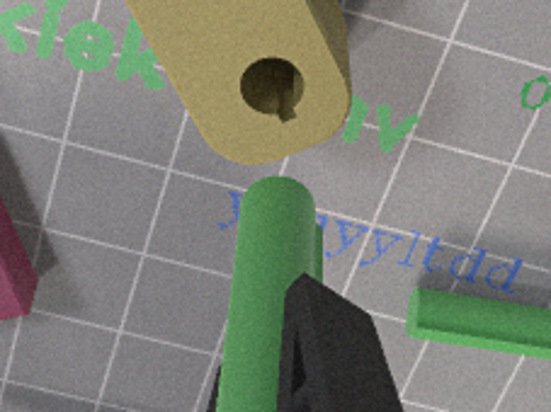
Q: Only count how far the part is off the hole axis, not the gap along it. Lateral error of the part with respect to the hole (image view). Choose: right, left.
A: Right

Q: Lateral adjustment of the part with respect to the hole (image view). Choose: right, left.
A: Left

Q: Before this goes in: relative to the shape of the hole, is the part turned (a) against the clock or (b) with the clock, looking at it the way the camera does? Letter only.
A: a

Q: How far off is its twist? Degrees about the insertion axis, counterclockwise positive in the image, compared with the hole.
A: +29

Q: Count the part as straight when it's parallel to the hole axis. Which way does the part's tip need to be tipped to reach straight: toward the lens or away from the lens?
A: Toward the lens, by 3°.

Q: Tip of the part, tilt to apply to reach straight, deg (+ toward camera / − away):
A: 3°

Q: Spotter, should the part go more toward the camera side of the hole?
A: No

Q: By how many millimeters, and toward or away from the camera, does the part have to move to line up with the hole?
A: 1 mm away from the camera.
